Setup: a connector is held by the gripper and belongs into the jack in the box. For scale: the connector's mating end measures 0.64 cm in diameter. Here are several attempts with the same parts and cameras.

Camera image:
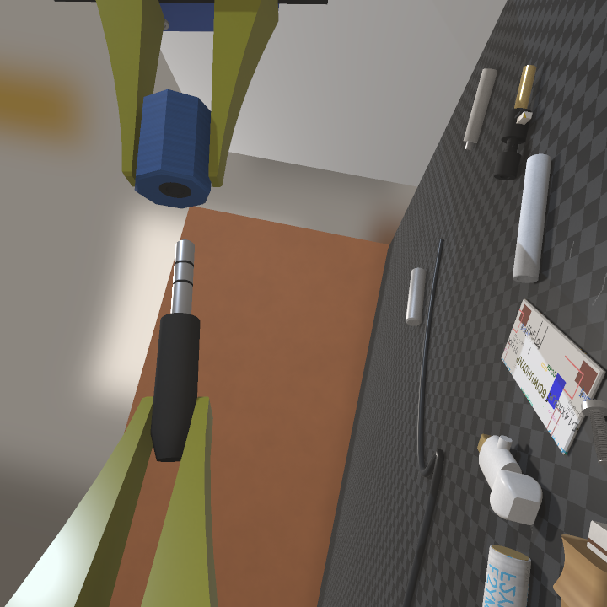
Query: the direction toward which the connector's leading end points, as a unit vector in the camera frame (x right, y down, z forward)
[-0.08, -0.88, 0.46]

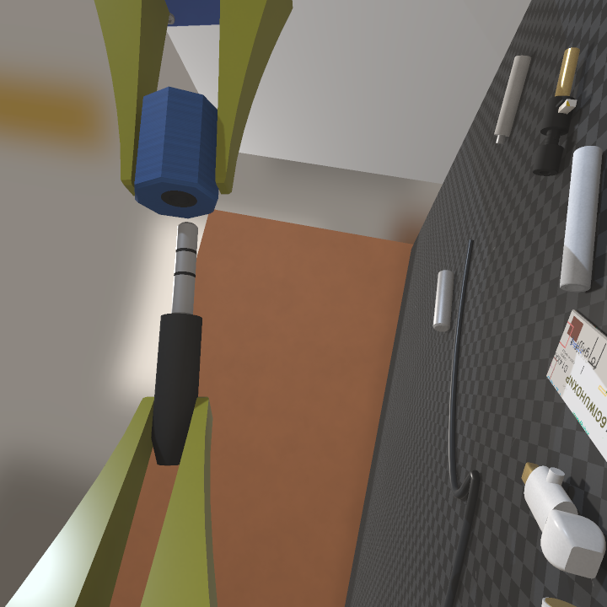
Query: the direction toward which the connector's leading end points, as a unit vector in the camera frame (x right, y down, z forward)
[0.00, -0.97, 0.24]
